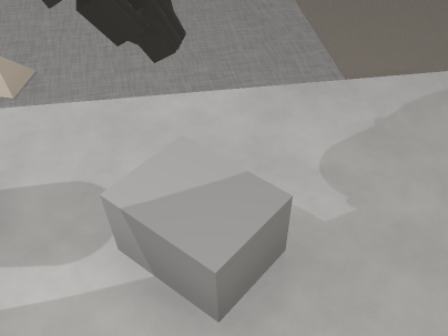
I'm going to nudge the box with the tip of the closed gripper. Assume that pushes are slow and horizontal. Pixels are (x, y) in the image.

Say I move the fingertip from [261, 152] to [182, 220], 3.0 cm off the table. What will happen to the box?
It slides, and turns counterclockwise by about 55° (seen from above).
